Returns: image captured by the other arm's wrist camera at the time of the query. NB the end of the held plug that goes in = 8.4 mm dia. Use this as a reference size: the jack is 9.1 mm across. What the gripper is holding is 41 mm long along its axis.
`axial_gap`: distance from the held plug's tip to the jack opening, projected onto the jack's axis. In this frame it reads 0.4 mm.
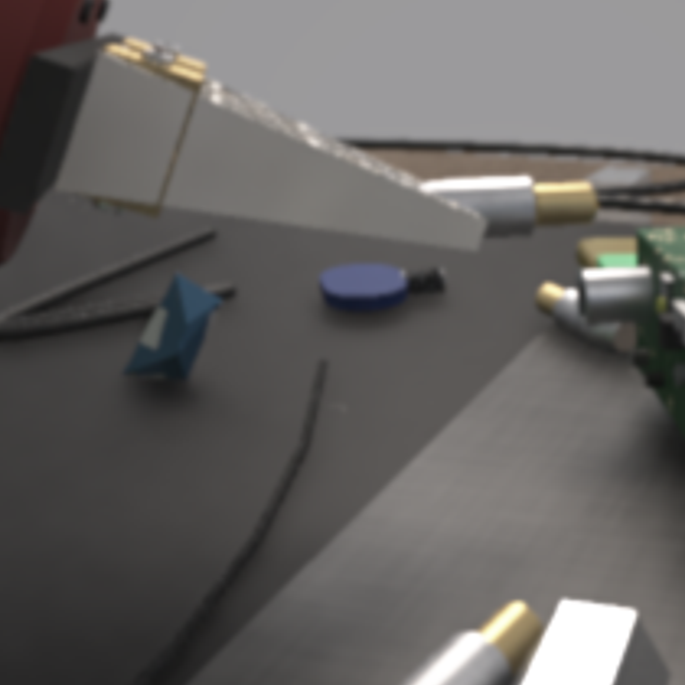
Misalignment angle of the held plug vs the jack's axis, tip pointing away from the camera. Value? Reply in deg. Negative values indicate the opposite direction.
5.0

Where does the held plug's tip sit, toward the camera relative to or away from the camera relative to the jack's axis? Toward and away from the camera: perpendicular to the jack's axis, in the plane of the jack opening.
Toward

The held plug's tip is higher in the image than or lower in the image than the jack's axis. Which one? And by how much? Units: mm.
Higher, 20 mm

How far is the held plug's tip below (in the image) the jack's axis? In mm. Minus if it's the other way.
-20

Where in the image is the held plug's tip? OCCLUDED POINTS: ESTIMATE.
(593, 204)

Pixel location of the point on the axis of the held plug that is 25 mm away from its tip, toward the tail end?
(475, 209)

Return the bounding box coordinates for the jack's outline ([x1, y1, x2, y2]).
[578, 278, 586, 318]

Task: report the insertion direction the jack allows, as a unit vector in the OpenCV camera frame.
[0.99, -0.05, 0.13]

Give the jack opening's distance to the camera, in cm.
28.3 cm

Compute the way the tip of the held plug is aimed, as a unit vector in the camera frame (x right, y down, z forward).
[0.97, -0.05, 0.22]

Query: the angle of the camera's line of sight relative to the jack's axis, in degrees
79.3 degrees

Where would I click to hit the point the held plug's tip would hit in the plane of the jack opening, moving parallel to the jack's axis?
(595, 204)

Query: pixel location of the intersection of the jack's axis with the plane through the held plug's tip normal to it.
(580, 298)
